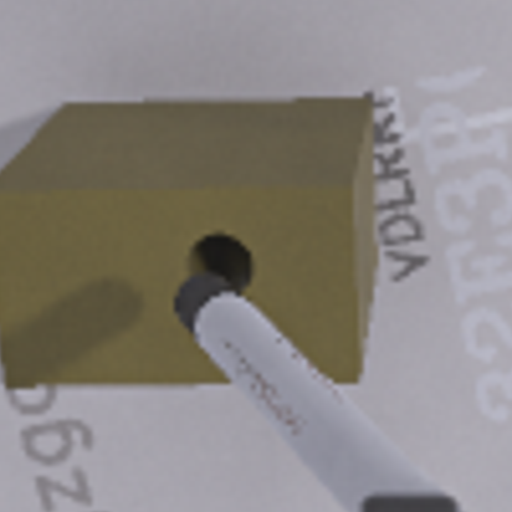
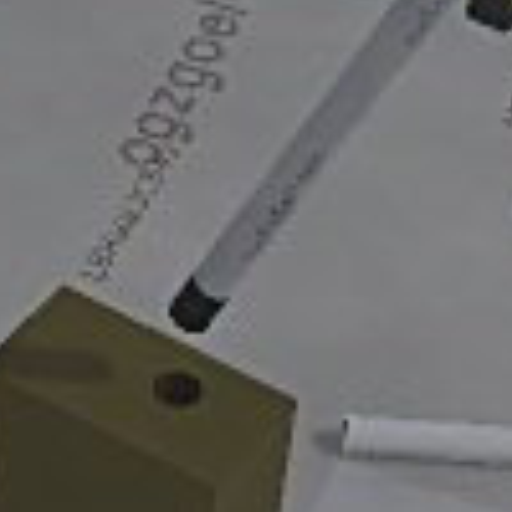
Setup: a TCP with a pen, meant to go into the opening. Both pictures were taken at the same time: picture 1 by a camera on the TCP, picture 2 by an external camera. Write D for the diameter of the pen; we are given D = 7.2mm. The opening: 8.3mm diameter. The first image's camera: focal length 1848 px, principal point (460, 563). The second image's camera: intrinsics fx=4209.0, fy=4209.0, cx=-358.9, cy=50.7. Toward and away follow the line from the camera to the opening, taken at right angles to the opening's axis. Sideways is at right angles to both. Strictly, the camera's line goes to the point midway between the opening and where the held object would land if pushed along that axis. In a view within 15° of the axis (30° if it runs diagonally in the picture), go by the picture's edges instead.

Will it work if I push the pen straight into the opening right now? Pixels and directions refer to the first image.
No. Swing the pen's rear end 18° to the left and 11° further from the camera, pivoting on its leading end. Then push it straight in.
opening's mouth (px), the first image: (220, 266)
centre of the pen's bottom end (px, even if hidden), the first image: (202, 300)
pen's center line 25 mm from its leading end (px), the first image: (260, 361)
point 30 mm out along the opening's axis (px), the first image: (187, 343)
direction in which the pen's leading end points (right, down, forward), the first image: [-0.36, -0.37, 0.86]
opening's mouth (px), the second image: (177, 389)
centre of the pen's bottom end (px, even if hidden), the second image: (186, 318)
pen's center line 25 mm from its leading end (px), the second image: (251, 232)
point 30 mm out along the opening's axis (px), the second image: (194, 254)
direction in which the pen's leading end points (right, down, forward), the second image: [-0.31, 0.58, 0.75]
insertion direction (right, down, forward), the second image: [-0.01, 0.77, 0.64]
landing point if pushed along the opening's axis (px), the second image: (178, 387)
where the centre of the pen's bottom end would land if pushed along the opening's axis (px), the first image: (218, 263)
